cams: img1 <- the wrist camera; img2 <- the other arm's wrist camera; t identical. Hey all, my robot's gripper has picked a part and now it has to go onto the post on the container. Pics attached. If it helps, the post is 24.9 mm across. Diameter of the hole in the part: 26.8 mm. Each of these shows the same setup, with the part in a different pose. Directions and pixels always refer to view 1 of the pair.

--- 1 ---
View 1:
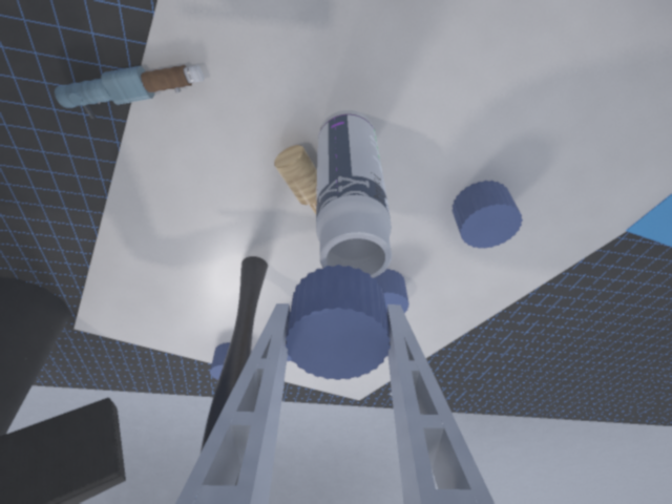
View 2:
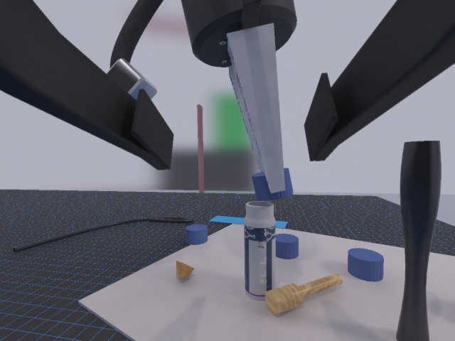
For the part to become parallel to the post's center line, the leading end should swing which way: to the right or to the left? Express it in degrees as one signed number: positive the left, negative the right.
1
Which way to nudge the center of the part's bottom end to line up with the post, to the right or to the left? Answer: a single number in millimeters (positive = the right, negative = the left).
7
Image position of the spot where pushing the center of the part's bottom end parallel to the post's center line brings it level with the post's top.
(337, 282)

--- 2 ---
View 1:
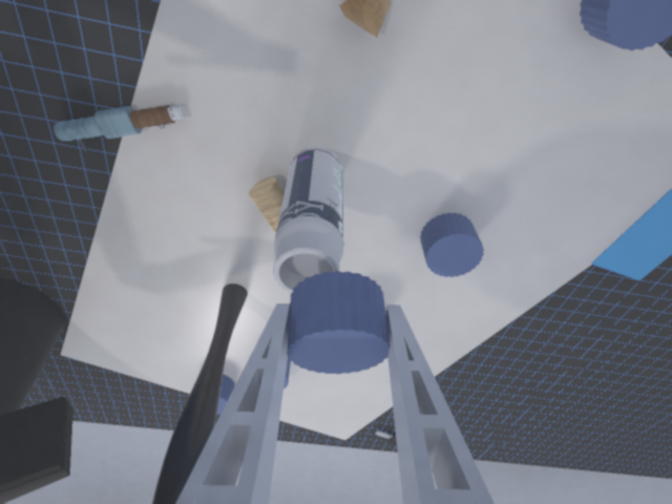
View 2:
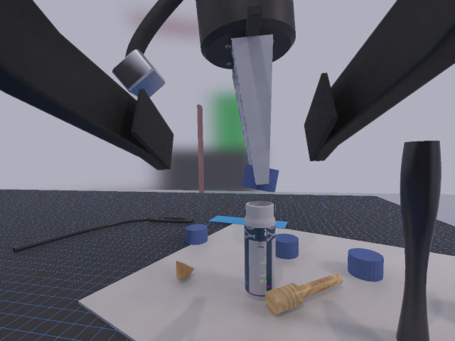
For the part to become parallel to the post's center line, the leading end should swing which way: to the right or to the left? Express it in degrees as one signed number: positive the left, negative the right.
-3
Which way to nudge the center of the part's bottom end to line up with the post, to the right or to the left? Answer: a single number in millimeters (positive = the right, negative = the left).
-11
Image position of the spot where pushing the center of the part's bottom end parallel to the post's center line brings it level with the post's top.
(337, 274)

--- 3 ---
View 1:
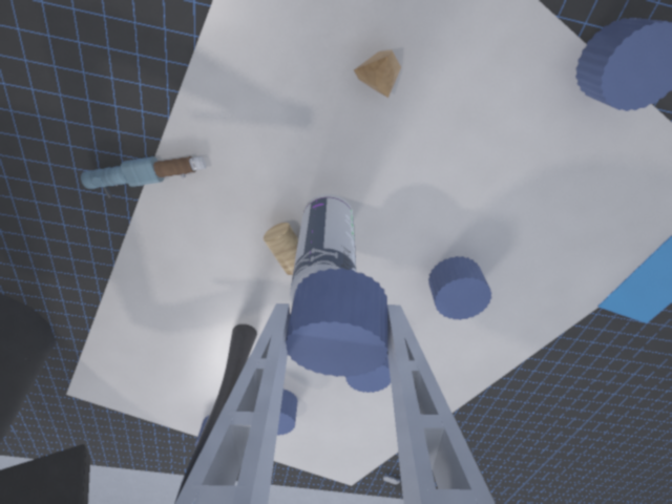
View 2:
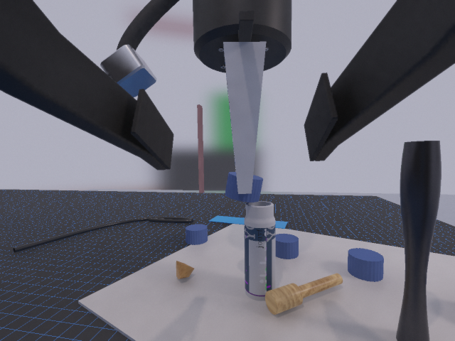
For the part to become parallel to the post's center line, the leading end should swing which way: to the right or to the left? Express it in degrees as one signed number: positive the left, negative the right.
4
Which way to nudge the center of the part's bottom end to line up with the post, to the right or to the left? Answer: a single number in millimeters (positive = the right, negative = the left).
-7
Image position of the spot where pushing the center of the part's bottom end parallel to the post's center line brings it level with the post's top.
(340, 290)

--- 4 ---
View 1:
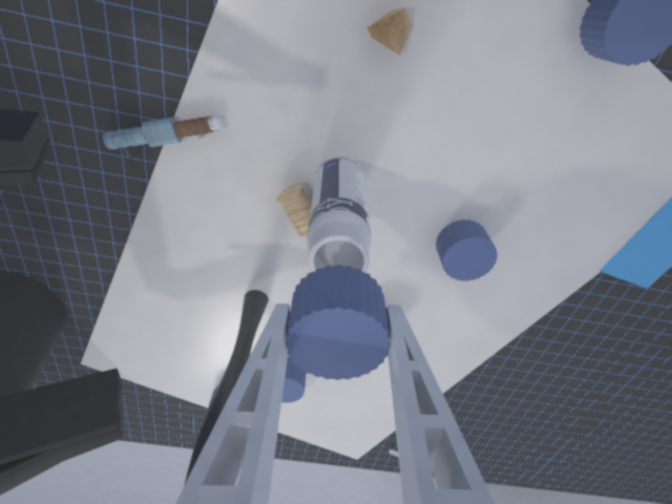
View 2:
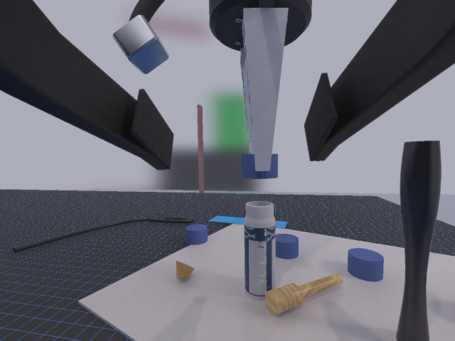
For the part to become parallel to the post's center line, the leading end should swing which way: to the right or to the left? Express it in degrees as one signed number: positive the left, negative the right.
0
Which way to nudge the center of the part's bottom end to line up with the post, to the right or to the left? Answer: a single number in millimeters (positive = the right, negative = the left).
0
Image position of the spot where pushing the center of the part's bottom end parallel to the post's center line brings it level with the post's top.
(338, 261)

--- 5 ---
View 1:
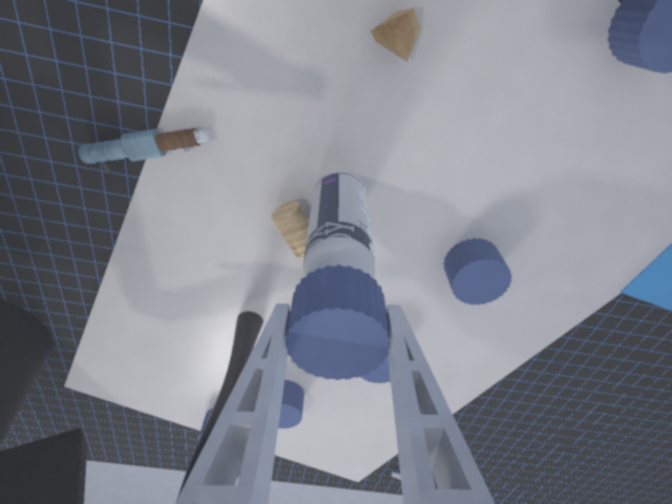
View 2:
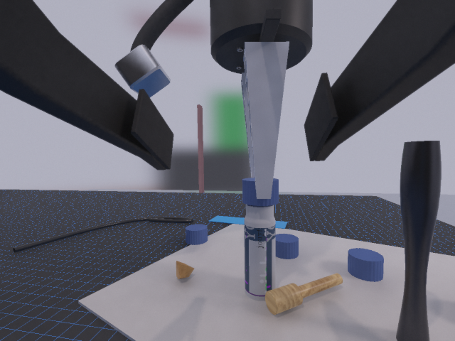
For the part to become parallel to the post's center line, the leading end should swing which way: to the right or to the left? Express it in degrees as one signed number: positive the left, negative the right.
0
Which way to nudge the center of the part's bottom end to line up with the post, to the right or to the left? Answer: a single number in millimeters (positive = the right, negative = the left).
0
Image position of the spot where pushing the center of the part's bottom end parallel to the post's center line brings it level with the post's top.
(338, 299)
